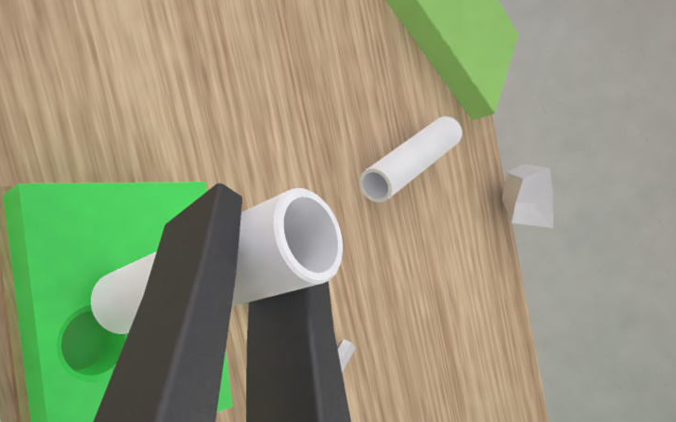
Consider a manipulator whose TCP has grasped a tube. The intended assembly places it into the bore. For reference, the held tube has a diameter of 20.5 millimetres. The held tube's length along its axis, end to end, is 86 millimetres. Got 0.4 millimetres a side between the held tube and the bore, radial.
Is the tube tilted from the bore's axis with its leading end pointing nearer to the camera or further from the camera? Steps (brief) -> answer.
Leading end at (120, 302)
50 mm back along its center line: (210, 270)
If it were straight, that would be at (200, 303)
The difference has a component of 8.1 px further from the camera
At about 3.35 px/mm, that's 8.1 / 3.35 = 2.4 mm
Its rear end leans asin(2.4 / 50) = 3° that way, so its leading end points nearer to the camera
Final answer: nearer
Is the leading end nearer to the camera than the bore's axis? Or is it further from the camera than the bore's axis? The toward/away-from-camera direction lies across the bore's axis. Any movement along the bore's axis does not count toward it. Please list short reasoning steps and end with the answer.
Leading end at (120, 302), bore at (96, 343)
Gap along the axis ≈ 4.7 mm
Pushed straight in, it lands at (115, 302)
Its miss has a component of 13.3 px further from the camera
Scale that way ≈ 2.9 px/mm
Offset = 13.3 / 2.9 = 4.6 mm
Final answer: further
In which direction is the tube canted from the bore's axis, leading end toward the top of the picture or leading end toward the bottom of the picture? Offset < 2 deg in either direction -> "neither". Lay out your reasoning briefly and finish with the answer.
Leading end at (120, 302)
50 mm back along its center line: (210, 270)
If it were straight, that would be at (200, 303)
The difference has a component of 33.8 px toward the top of the picture
At about 3.91 px/mm, that's 33.8 / 3.91 = 8.6 mm
Its rear end leans asin(8.6 / 50) = 10° that way, so its leading end points toward the bottom of the picture
Final answer: down
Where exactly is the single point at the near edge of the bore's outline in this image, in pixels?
(63, 340)
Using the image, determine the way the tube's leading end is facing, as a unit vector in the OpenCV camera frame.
[-0.64, 0.23, 0.73]
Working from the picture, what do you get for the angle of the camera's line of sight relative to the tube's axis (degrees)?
28
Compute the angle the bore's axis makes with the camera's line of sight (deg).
21
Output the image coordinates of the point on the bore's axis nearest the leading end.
(101, 344)
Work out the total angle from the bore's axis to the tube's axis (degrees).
10
